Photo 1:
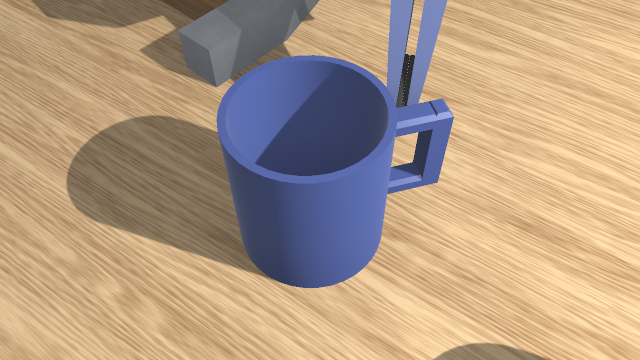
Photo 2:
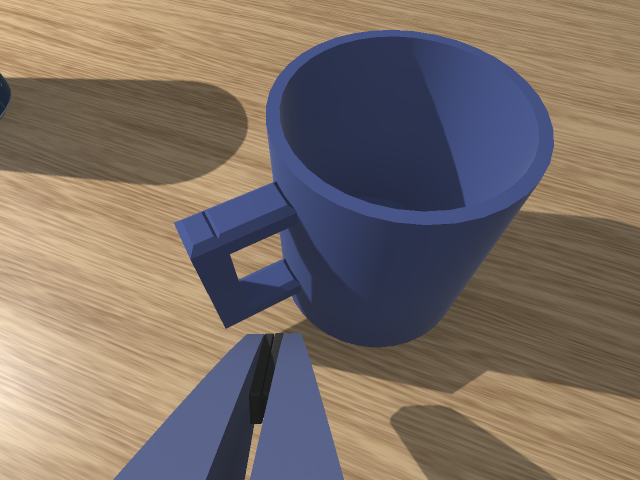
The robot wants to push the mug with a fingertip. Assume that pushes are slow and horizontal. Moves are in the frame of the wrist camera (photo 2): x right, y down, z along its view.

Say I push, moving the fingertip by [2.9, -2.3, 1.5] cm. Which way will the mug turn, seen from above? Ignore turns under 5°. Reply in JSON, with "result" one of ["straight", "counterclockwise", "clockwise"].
{"result": "counterclockwise"}

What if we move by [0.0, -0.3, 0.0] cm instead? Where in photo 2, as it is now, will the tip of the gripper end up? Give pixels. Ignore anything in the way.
[273, 333]

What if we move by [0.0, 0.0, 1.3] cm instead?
[279, 333]

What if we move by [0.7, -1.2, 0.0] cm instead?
[300, 300]

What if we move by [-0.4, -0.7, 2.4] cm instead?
[271, 305]

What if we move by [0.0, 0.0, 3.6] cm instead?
[285, 319]

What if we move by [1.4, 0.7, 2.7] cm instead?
[326, 344]
